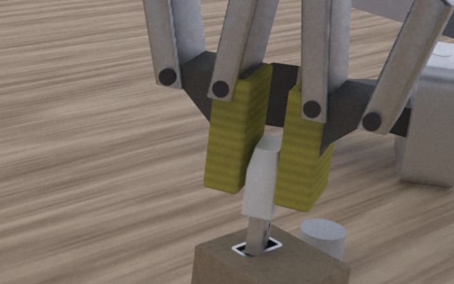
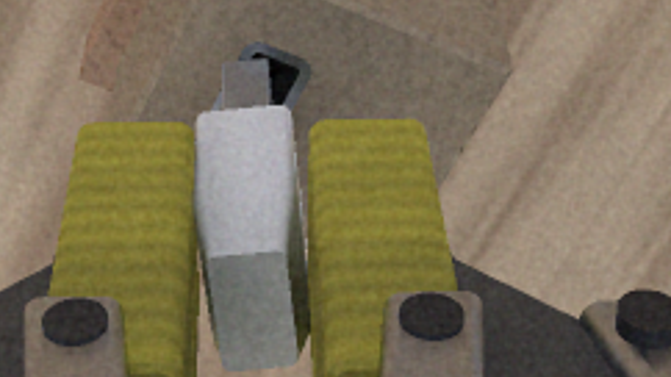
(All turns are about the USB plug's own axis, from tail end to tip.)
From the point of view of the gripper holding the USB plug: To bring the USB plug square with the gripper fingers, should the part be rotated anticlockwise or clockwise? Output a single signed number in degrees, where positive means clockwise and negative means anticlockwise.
5.7
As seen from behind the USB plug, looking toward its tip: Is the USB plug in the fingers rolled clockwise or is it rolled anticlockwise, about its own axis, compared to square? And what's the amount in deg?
anticlockwise, 5.7°
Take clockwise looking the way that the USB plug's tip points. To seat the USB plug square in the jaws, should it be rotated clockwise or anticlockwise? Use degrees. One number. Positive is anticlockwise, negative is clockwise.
-5.7
